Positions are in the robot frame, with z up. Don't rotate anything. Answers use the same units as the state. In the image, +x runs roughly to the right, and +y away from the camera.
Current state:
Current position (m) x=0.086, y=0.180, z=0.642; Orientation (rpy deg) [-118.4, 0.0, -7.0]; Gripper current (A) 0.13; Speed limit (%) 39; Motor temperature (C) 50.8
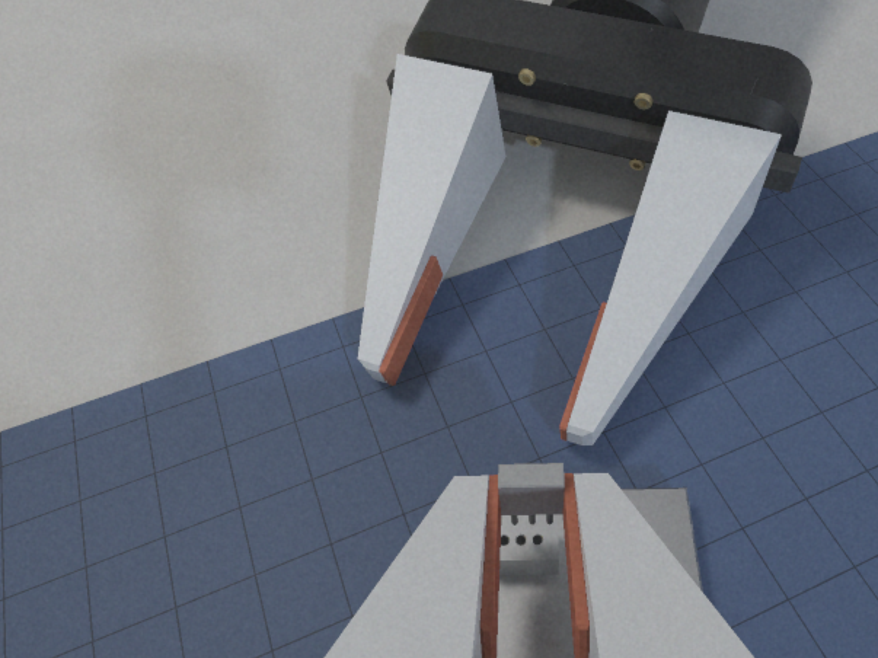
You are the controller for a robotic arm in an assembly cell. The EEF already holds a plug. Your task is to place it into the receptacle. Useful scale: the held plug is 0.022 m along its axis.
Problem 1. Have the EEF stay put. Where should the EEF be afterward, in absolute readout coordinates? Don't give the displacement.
x=0.086, y=0.180, z=0.642

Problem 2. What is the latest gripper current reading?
0.13 A
